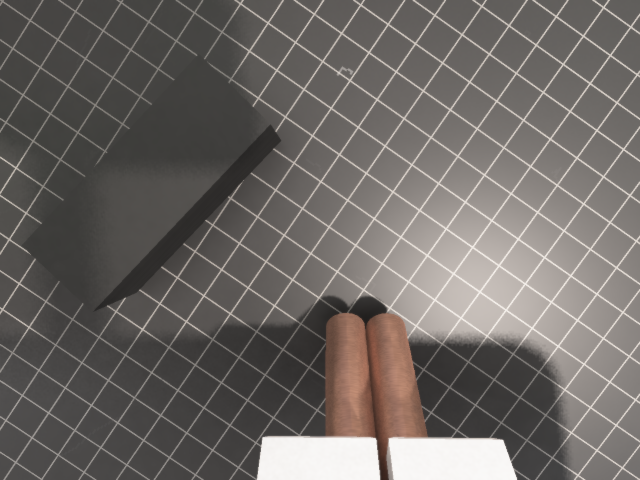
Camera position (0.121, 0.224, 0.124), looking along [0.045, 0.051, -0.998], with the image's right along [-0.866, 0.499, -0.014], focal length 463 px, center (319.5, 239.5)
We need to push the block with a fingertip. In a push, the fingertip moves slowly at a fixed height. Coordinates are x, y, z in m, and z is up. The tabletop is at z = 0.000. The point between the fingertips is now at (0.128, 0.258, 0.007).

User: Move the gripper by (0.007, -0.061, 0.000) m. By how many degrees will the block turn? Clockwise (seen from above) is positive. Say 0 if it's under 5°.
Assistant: -33

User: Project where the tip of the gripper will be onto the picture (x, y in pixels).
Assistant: (220, 144)

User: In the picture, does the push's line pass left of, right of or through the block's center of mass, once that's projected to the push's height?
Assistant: Right of it
